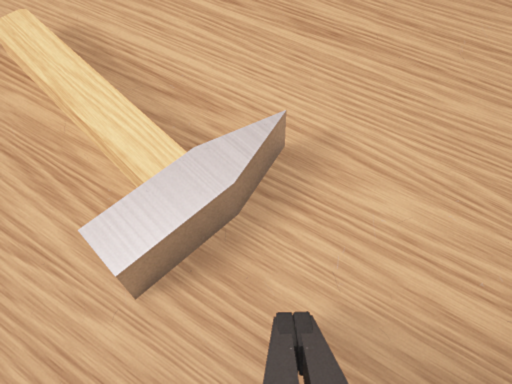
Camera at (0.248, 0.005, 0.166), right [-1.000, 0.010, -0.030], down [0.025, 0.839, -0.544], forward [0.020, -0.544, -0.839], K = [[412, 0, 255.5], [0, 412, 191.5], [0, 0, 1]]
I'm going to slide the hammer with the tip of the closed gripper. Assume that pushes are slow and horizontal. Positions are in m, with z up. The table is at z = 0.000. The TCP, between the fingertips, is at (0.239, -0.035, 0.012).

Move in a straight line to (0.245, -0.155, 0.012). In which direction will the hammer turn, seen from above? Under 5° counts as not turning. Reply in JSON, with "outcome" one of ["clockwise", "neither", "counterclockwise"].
{"outcome": "counterclockwise"}

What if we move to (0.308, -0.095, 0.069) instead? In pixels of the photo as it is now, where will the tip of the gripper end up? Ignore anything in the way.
(80, 102)

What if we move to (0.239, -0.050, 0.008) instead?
(290, 290)
